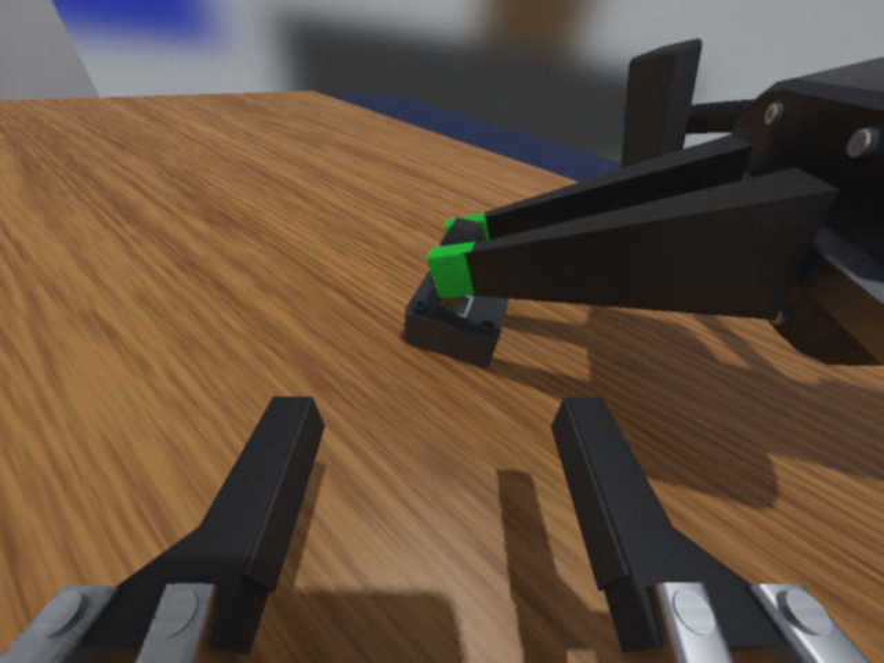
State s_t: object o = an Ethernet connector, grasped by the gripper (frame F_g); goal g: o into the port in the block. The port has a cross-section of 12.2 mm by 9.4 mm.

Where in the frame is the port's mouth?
x=459, y=303
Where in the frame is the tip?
x=450, y=301
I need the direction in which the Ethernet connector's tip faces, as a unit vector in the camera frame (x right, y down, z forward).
[-0.15, 0.78, 0.61]
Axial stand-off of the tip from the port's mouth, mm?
1.7 mm
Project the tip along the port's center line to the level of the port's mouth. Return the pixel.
x=449, y=305
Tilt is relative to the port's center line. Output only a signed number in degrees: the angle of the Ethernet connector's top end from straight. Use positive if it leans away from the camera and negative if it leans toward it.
6
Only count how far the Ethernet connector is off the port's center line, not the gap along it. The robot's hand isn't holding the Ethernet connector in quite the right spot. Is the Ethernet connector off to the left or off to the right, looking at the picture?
It's off to the left.
